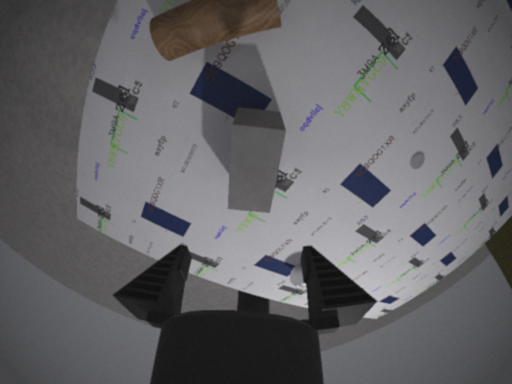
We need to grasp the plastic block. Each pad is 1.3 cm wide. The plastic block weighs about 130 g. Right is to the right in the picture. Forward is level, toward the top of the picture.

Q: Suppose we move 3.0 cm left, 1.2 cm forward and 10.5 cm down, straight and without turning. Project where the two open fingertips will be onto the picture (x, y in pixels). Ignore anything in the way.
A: [185, 153] and [254, 151]

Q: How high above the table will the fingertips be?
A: 1.1 cm

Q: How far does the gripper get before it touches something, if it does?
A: About 7.2 cm

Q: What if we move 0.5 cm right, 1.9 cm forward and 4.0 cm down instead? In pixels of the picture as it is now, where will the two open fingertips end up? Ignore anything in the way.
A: [205, 188] and [304, 187]

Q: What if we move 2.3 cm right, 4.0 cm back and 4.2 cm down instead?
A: [236, 242] and [315, 241]

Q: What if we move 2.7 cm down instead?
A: [199, 220] and [296, 220]

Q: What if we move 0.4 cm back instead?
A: [191, 256] and [300, 256]
